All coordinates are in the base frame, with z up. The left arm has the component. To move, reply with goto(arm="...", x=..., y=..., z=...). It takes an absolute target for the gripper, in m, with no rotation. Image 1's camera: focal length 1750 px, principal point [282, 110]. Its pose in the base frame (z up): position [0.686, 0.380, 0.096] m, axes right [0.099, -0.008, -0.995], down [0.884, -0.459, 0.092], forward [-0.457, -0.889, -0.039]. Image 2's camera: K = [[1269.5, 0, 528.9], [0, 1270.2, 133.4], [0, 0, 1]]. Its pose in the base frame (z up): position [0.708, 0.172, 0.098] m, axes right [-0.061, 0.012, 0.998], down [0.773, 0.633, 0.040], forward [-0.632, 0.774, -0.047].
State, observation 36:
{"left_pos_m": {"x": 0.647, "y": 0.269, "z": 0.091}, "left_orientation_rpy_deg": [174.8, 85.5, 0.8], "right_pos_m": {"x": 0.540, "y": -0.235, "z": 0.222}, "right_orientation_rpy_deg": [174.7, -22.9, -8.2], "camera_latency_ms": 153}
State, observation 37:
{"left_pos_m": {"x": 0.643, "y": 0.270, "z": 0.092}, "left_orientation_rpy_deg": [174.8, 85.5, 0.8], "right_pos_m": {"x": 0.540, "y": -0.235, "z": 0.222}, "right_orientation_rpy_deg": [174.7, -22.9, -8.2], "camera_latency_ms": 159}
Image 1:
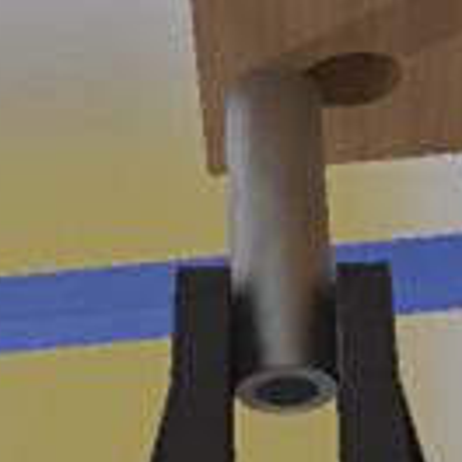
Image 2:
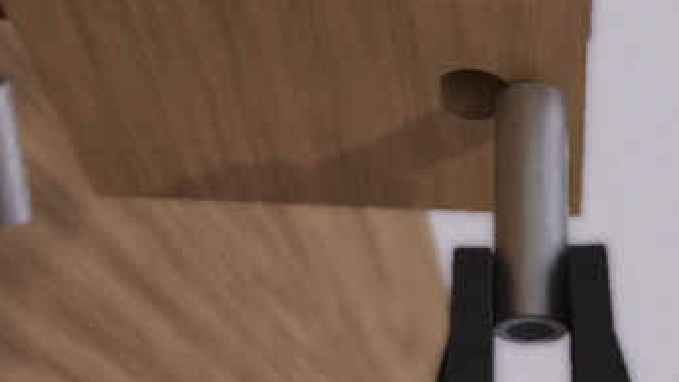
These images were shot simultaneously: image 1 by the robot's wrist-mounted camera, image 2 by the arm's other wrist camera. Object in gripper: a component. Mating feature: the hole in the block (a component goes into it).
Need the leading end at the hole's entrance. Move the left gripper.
goto(arm="left", x=0.642, y=0.270, z=0.086)
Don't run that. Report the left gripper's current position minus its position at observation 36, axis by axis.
{"x": -0.004, "y": 0.001, "z": 0.001}
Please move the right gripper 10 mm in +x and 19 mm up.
goto(arm="right", x=0.550, y=-0.235, z=0.241)
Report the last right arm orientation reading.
[174.7, -22.9, -8.2]
